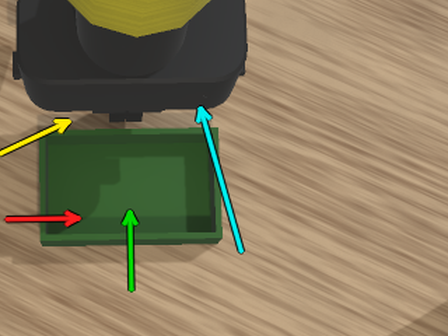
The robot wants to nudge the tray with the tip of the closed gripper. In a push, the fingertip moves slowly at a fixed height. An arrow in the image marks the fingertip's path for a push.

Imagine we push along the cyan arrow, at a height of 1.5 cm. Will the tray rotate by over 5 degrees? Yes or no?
Yes
